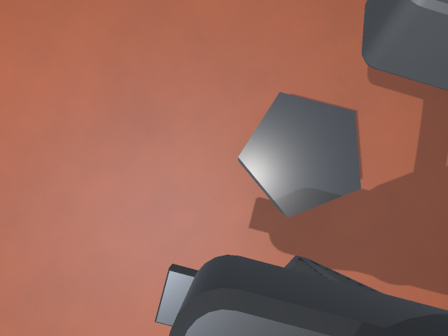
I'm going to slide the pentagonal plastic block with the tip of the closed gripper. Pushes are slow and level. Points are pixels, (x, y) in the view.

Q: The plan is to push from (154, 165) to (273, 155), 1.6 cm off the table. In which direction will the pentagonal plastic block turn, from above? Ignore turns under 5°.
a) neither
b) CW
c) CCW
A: a
